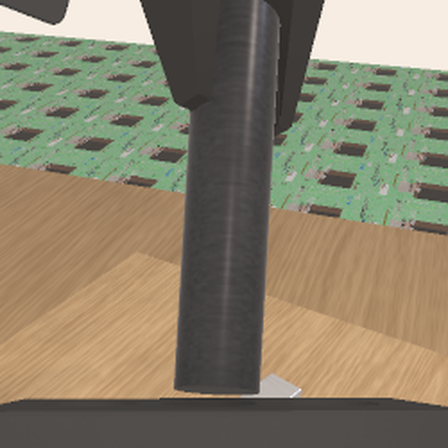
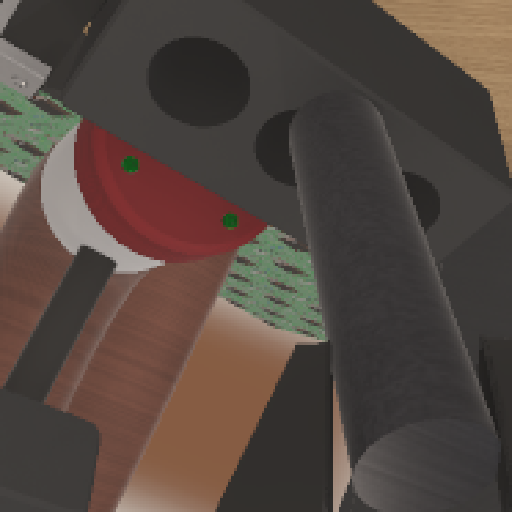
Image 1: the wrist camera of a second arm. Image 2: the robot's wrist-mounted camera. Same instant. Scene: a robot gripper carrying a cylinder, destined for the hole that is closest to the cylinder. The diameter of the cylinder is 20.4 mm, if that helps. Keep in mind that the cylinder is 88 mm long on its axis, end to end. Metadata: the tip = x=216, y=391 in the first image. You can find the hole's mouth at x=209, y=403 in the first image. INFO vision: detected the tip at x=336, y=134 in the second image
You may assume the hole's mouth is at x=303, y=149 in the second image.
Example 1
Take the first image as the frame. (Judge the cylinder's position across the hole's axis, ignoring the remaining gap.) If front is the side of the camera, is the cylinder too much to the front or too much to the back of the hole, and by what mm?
Too much to the back, 8.9 mm.

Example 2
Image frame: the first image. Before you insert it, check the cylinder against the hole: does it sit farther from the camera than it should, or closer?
Farther

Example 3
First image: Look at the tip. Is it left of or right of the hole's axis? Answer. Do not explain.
right

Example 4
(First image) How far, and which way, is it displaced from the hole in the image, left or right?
1.6 mm right

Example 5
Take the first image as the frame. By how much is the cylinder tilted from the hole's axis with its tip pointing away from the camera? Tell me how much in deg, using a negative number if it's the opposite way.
-8

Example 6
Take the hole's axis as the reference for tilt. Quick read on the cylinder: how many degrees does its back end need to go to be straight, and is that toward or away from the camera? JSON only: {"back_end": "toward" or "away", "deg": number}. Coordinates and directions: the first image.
{"back_end": "toward", "deg": 8}
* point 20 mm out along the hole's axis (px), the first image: x=209, y=311
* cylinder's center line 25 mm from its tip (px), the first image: x=222, y=286
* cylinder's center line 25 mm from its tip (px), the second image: x=354, y=201
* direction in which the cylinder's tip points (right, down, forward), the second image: [-0.14, -0.63, 0.77]
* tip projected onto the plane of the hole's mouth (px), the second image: x=336, y=128
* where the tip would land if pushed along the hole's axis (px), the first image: x=216, y=400

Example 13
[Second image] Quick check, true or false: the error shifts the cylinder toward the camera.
True

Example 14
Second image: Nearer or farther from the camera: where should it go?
farther

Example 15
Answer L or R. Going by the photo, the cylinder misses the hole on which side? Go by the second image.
R

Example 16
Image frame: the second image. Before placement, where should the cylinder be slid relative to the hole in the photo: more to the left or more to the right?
It should be slid more to the left.
